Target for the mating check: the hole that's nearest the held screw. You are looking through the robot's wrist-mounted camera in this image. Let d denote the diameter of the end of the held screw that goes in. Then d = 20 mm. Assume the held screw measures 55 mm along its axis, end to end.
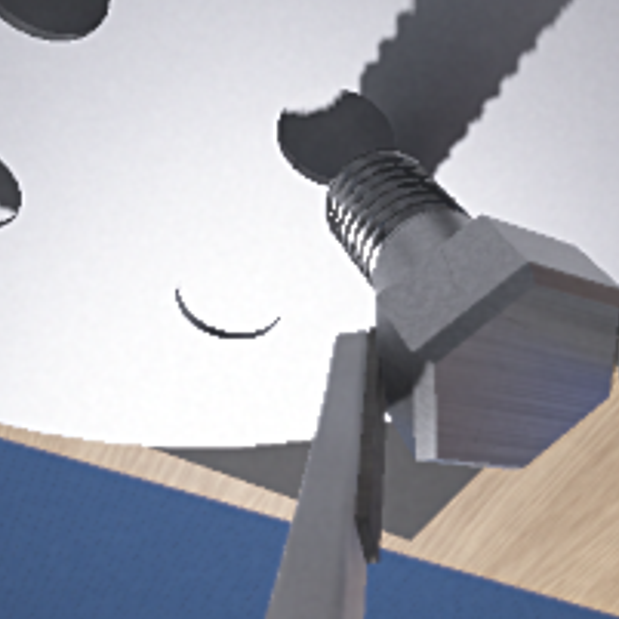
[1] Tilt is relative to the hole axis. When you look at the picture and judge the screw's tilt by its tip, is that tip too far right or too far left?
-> The tip is too far left.
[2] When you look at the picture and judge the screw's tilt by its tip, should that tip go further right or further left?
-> The tip should go further right.
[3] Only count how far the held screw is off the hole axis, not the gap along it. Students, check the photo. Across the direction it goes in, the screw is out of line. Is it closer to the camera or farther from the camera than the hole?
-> Farther
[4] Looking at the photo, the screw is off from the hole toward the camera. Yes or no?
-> No
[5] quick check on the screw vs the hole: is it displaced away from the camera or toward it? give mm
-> away from the camera, 6 mm
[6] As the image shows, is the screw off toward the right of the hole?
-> Yes
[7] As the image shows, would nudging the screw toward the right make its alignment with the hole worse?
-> Yes
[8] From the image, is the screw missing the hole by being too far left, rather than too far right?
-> No
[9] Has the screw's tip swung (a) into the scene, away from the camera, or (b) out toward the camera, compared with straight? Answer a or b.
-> a
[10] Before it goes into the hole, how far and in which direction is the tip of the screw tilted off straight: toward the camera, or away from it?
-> 13° away from the camera
